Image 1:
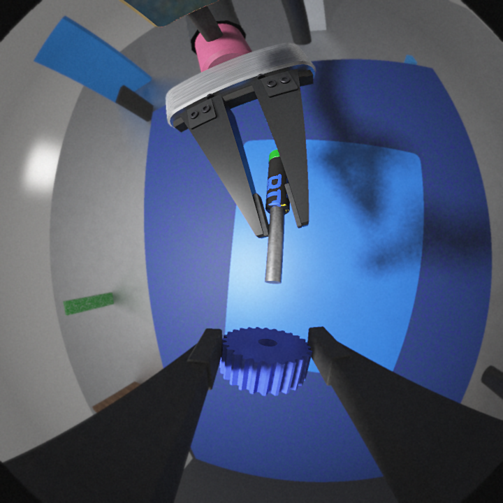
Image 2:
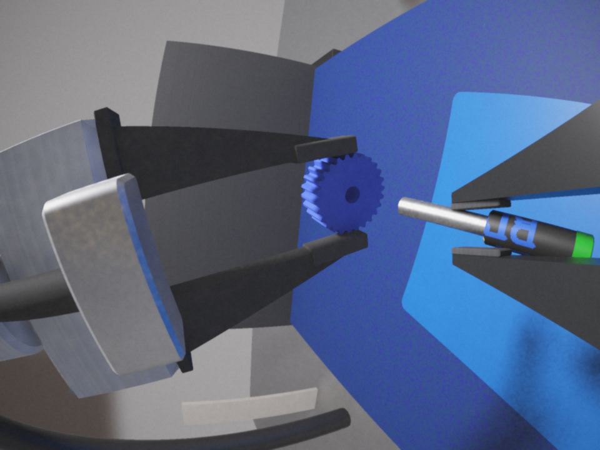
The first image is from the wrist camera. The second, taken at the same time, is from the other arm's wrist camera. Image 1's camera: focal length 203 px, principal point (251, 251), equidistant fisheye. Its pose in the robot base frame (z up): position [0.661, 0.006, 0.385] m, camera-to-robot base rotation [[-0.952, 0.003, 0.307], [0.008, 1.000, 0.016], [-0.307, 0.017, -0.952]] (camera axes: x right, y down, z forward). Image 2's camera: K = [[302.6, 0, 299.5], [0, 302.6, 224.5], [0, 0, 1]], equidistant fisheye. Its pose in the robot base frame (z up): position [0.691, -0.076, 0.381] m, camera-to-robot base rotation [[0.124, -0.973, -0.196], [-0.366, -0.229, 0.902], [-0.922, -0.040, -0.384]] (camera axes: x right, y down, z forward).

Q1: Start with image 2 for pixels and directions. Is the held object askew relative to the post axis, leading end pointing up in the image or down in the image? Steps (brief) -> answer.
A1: Leading end at (352, 194)
10 mm back along its center line: (341, 190)
If it were straight, that would be at (337, 191)
The difference has a component of 2.5 px up in the image
At about 1.97 px/mm, that's 2.5 / 1.97 = 1.3 mm
Its rear end leans asin(1.3 / 10) = 7° that way, so its leading end points down in the image
Answer: Down
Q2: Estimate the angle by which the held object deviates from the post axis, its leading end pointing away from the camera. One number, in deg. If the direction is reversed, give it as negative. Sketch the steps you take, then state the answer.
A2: Leading end at (352, 194)
10 mm back along its center line: (341, 190)
If it were straight, that would be at (337, 191)
The difference has a component of 3.3 px away from the camera
At about 1.26 px/mm, that's 3.3 / 1.26 = 2.6 mm
Its rear end leans asin(2.6 / 10) = 15° that way, so its leading end points towards the camera
Answer: -15
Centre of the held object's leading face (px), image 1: (267, 342)
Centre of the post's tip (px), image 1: (273, 282)
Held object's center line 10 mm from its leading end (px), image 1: (264, 361)
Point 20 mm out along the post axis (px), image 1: (269, 325)
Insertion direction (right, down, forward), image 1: [0.10, -0.94, 0.32]
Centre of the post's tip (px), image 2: (402, 206)
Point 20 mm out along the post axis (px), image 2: (365, 197)
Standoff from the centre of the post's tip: 27.9 mm
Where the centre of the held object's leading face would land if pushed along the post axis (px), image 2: (402, 206)
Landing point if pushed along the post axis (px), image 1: (273, 282)
